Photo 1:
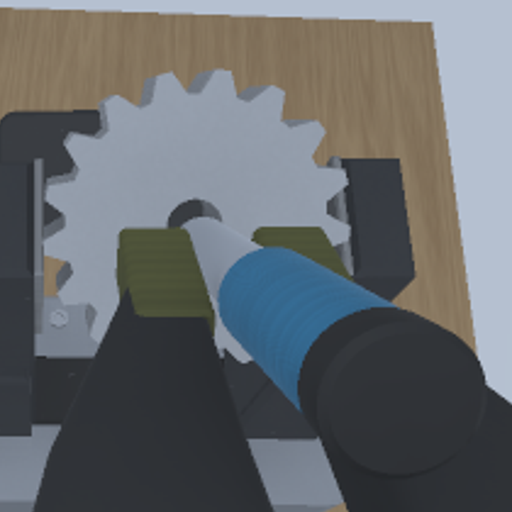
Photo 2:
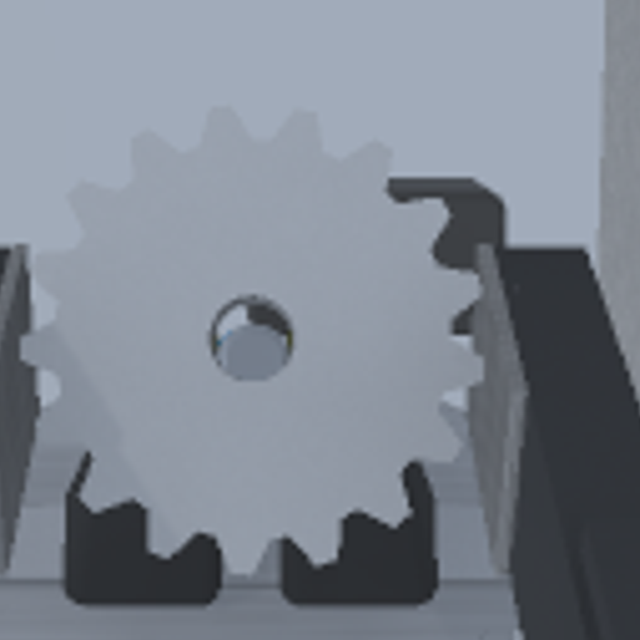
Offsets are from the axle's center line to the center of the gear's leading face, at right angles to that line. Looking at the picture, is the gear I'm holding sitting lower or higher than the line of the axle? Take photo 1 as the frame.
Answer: higher
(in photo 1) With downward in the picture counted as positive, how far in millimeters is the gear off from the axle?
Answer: -2 mm
